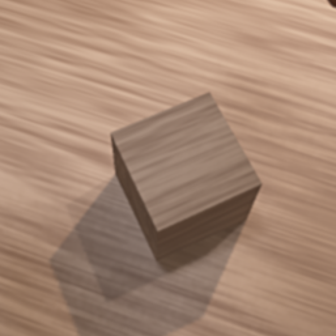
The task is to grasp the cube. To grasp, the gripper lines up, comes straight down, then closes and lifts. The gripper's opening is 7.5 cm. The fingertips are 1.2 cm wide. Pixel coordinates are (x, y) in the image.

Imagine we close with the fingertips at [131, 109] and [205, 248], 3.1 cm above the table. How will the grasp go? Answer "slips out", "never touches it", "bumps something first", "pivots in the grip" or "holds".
holds
